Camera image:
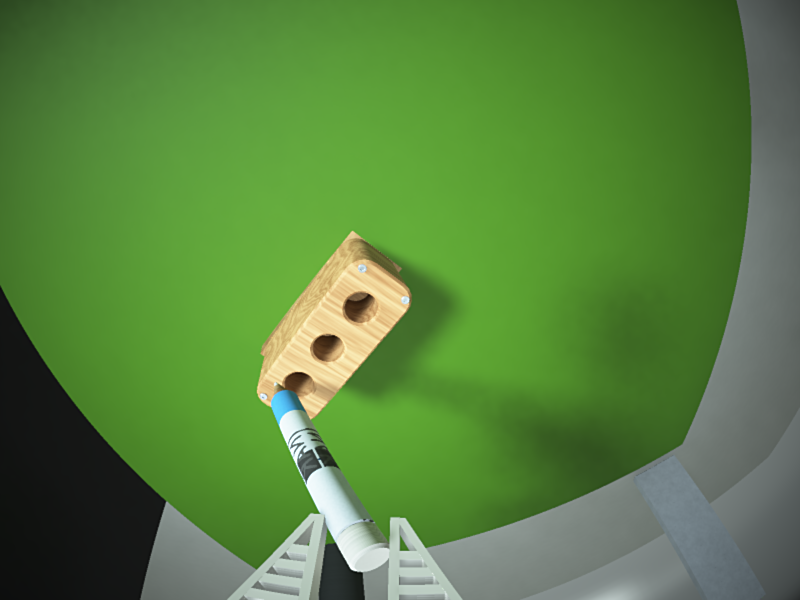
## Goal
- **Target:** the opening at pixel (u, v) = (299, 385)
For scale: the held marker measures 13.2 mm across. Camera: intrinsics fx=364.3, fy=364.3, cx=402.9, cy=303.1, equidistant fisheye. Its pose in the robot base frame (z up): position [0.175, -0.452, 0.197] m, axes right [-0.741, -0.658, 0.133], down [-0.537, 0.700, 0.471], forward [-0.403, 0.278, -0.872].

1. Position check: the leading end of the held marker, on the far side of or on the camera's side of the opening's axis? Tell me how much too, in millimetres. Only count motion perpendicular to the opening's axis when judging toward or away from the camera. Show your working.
Leading end at [276, 383], opening at [299, 385]
Gap along the axis ≈ 6.5 mm
Pushed straight in, it lands at [277, 375]
Its miss has a component of 7.1 px towards the camera
Scale that way ≈ 1.59 px/mm
Offset = 7.1 / 1.59 = 4.5 mm
So: camera's side, 4.5 mm
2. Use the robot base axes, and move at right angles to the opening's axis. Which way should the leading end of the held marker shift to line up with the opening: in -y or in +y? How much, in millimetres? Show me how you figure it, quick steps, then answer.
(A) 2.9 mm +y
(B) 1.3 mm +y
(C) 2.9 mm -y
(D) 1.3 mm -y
Move right ≈ 12.0 mm, along [-0.89, -0.44, -0.05]
Move away from the camera ≈ 4.5 mm, along [-0.45, 0.89, 0.10]
y: 12.0 × -0.44 + 4.5 × 0.89 = -1.3 mm
So: D
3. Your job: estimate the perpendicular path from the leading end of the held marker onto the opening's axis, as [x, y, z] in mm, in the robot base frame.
[-12.7, -1.3, -0.2]
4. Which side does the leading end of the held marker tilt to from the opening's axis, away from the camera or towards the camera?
away
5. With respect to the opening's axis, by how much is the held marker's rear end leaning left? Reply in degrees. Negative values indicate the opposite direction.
-17
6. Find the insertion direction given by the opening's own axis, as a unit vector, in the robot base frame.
[0.00, 0.12, -0.99]
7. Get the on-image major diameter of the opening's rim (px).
30 px
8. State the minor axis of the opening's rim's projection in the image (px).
25 px
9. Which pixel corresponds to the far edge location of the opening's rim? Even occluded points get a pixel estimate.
[297, 397]
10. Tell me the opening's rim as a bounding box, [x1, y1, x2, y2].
[284, 373, 314, 397]
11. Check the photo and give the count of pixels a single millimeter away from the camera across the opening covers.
1.6
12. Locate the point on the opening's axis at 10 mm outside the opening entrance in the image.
[298, 397]
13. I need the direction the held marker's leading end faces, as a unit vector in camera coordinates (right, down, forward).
[-0.51, -0.29, 0.81]
